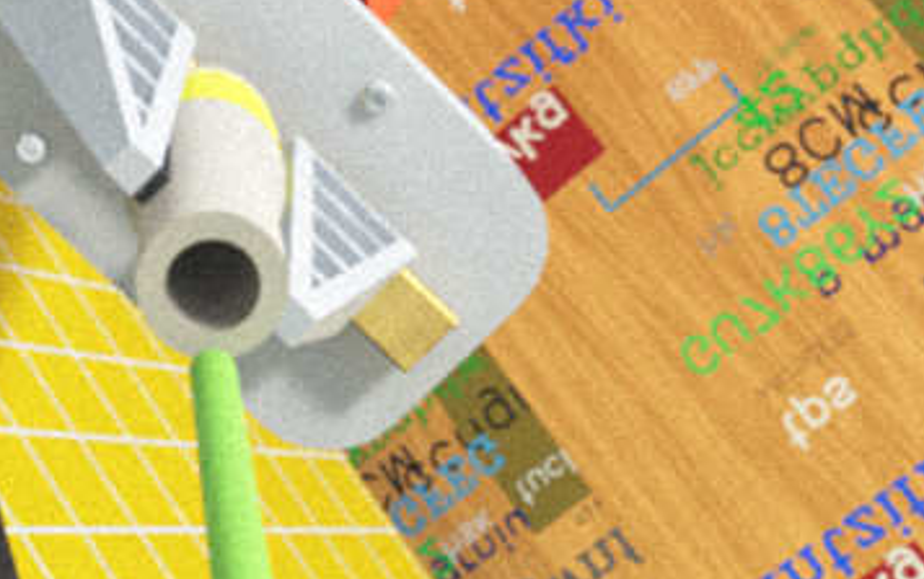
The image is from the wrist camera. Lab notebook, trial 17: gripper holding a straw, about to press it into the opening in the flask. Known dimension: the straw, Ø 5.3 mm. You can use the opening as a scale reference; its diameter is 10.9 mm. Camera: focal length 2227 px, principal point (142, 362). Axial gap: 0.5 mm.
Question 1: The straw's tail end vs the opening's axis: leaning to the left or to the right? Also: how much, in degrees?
1 degree right

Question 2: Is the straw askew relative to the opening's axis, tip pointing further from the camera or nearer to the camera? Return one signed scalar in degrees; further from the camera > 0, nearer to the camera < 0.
-1

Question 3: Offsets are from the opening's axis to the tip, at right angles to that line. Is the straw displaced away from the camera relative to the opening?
Yes
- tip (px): (212, 371)
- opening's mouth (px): (212, 285)
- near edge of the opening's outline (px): (208, 239)
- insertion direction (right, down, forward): [0.01, -0.28, 0.96]
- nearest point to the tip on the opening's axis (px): (212, 287)
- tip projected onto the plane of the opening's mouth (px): (212, 370)
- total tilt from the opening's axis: 2 degrees
